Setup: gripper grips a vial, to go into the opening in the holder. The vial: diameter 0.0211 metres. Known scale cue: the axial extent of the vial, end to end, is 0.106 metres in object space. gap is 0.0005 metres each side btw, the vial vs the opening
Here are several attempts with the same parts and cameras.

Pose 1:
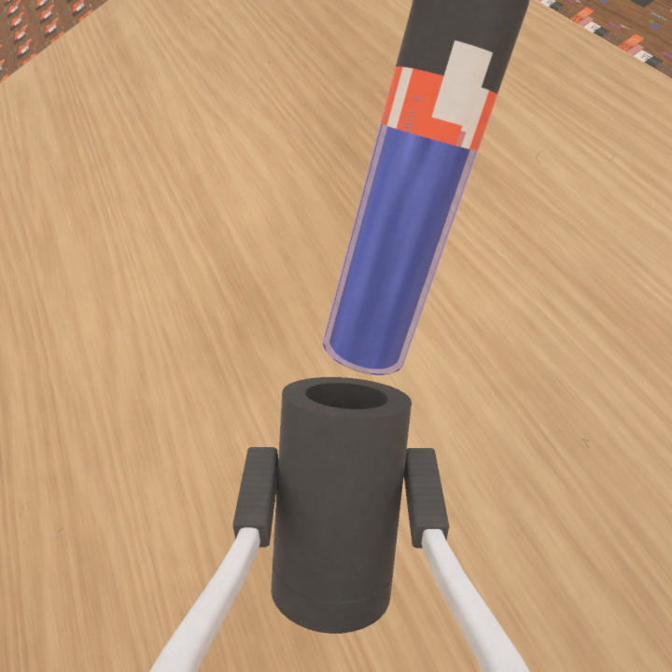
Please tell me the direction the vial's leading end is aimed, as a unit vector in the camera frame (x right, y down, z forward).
[-0.25, 0.88, 0.41]

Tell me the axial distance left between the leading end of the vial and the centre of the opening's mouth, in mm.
12

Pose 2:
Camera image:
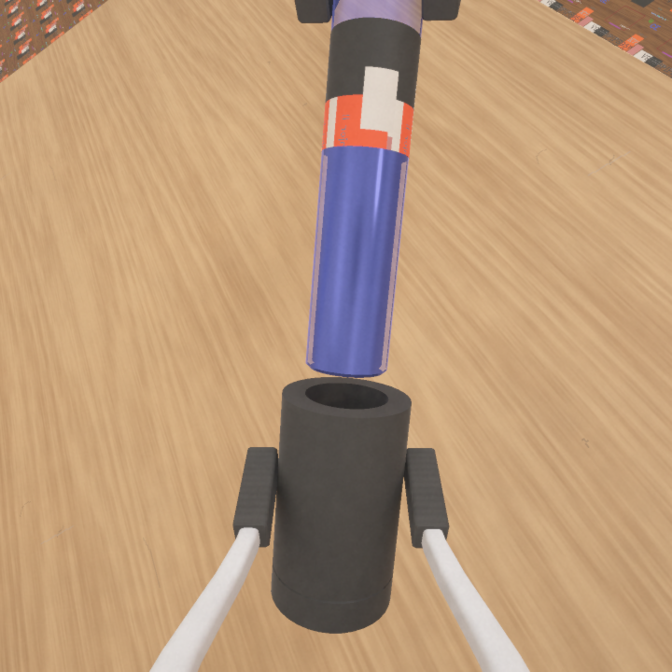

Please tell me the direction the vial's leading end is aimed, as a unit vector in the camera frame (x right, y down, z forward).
[-0.09, 0.98, 0.16]

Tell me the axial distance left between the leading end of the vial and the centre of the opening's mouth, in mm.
8

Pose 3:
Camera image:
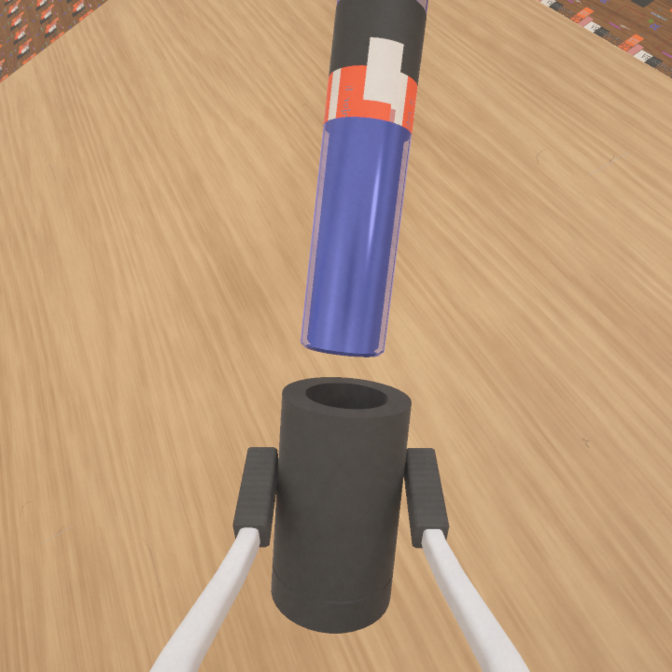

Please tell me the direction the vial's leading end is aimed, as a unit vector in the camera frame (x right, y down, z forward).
[-0.11, 0.99, 0.11]

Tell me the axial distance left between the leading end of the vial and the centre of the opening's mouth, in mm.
13

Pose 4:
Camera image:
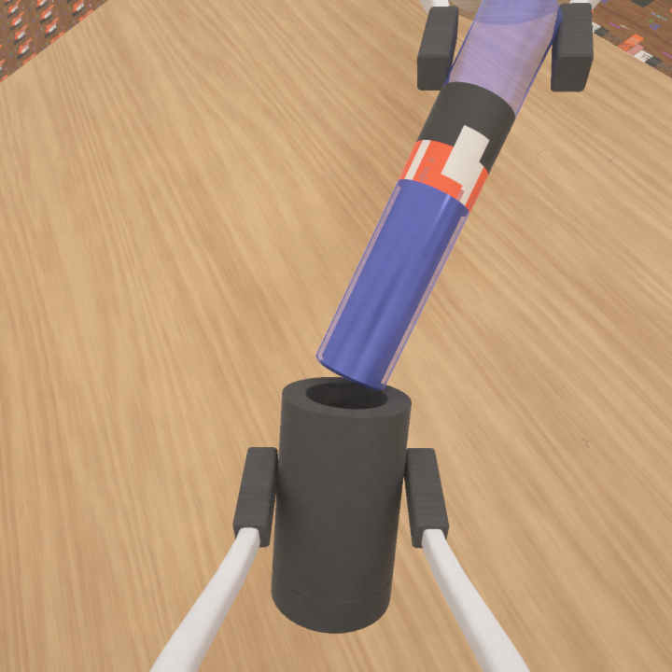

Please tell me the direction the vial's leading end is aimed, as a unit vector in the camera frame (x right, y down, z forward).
[-0.43, 0.90, 0.08]

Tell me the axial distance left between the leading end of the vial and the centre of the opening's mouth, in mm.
4

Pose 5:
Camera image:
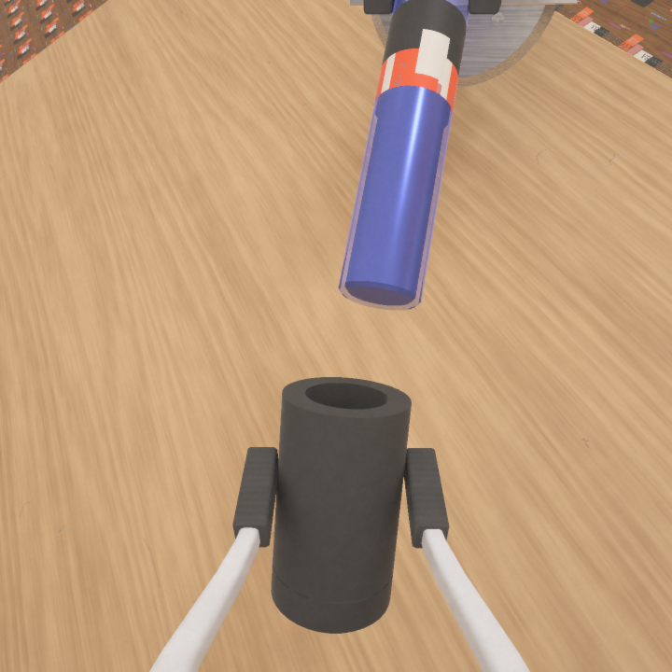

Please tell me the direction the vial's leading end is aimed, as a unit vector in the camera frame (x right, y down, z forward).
[-0.19, 0.97, -0.18]

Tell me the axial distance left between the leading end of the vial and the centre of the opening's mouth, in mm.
26

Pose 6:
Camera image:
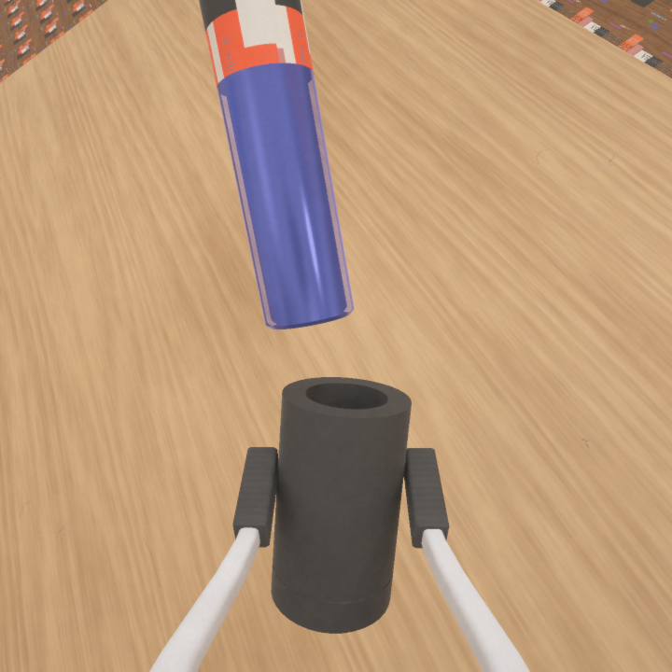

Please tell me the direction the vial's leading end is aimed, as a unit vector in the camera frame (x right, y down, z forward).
[0.17, 0.97, 0.17]

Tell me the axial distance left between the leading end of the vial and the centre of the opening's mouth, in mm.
21

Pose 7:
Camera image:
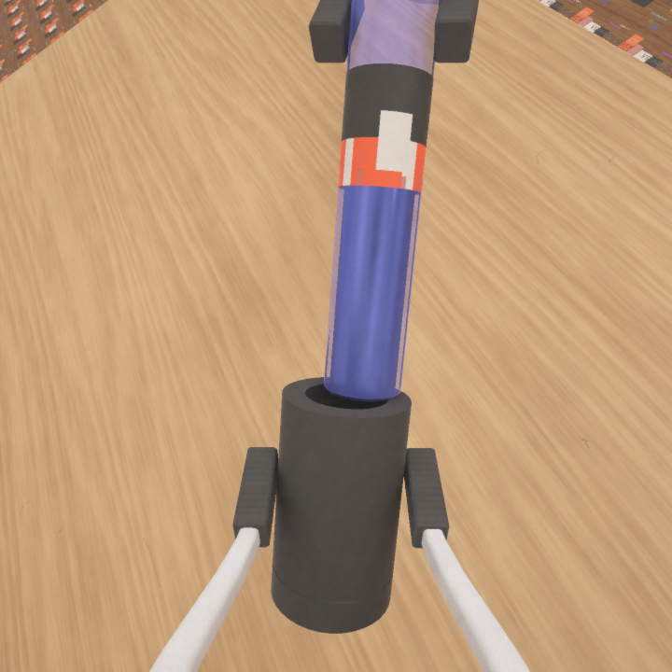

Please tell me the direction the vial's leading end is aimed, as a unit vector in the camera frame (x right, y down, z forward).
[-0.08, 0.98, 0.20]

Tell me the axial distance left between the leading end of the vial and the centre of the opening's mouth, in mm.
0

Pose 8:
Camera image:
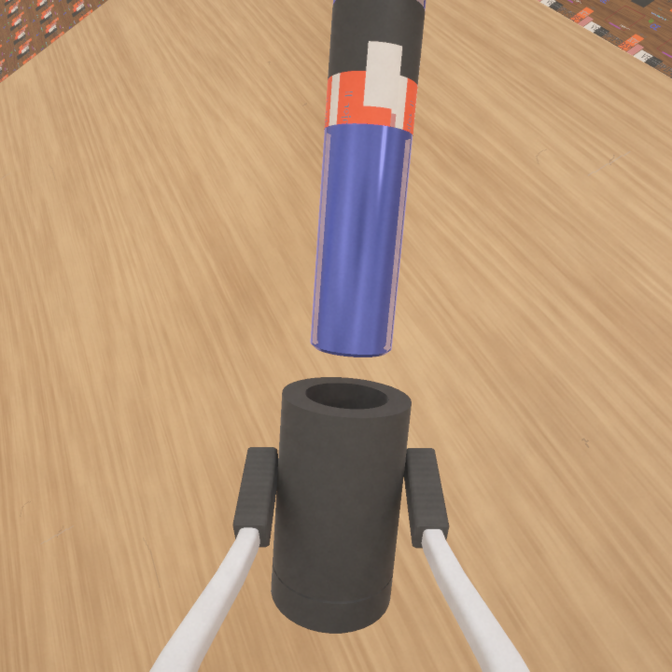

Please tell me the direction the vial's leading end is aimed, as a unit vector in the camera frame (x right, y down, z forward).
[-0.08, 0.98, 0.20]

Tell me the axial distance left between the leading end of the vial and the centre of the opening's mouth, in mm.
13
